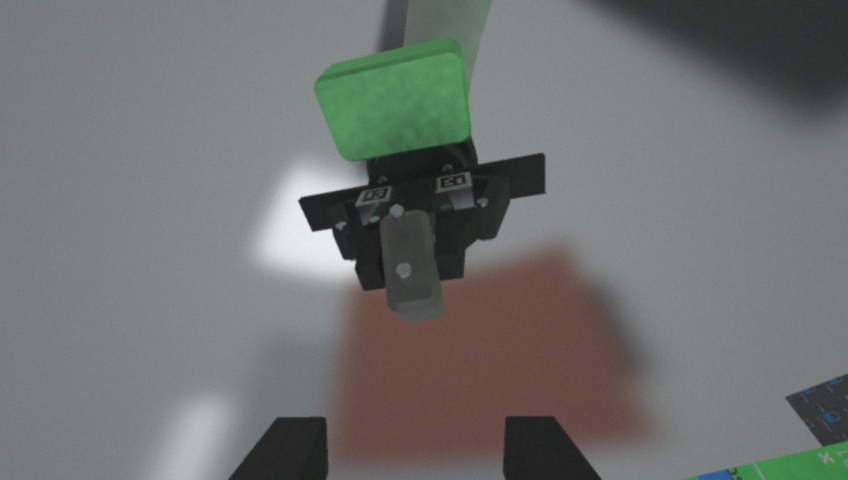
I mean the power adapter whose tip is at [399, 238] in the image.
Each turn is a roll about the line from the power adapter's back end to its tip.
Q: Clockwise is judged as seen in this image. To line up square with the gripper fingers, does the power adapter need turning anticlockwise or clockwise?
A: Clockwise
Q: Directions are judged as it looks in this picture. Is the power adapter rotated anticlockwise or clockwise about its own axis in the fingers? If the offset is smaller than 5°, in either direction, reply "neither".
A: neither
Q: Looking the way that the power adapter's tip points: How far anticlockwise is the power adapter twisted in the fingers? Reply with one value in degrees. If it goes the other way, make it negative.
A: -3
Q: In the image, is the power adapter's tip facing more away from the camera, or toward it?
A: Toward
